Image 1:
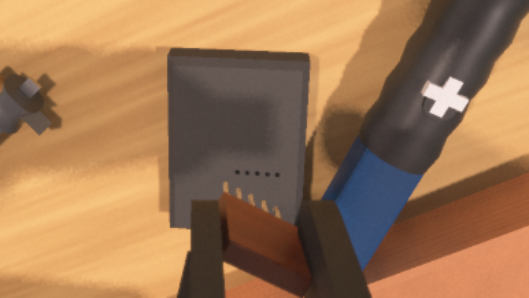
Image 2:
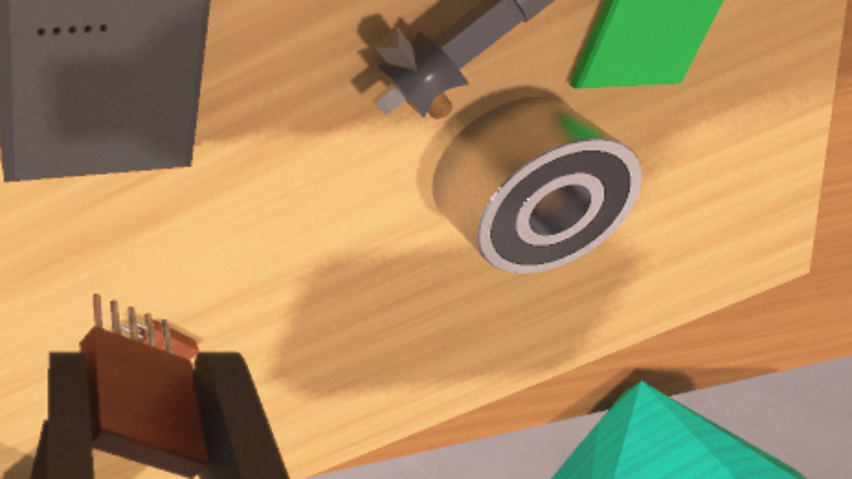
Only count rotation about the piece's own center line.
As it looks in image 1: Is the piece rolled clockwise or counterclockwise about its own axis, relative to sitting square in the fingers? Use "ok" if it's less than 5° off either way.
clockwise
